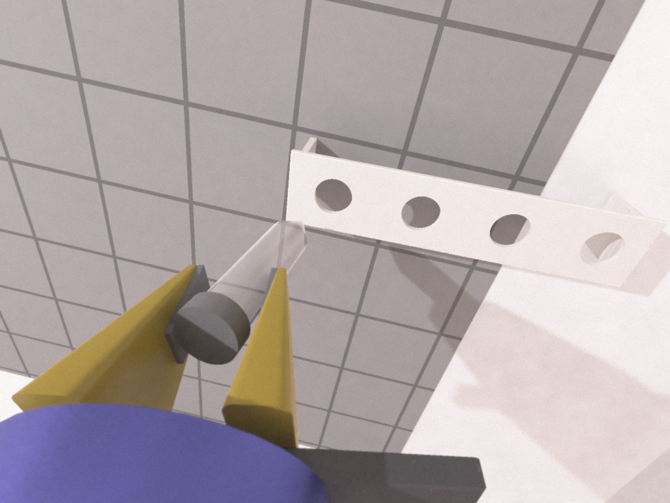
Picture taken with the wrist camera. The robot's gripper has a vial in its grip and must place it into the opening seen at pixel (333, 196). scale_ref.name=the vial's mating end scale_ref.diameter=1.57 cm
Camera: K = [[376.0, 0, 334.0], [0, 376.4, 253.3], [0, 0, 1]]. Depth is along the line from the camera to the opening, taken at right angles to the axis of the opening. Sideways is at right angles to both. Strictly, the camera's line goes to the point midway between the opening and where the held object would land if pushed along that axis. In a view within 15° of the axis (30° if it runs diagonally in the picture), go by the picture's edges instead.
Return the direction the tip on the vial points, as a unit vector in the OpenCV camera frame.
[0.25, -0.46, 0.85]

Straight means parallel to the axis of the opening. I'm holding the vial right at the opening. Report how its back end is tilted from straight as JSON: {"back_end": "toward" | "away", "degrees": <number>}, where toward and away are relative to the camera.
{"back_end": "toward", "degrees": 3}

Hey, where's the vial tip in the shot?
[299, 224]

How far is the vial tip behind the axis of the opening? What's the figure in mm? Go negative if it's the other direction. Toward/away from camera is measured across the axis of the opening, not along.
+13.1

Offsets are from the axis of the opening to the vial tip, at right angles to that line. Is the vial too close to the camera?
No.

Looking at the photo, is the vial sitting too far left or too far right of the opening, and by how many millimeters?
Too far left, 8.6 mm

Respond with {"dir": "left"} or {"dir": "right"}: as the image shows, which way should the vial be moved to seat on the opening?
{"dir": "right"}

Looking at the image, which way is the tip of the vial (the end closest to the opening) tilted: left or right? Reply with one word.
right

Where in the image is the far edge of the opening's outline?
[326, 212]

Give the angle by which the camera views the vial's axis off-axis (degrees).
31°

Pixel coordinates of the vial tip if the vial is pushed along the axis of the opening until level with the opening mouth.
[305, 213]

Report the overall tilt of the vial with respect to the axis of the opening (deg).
8°
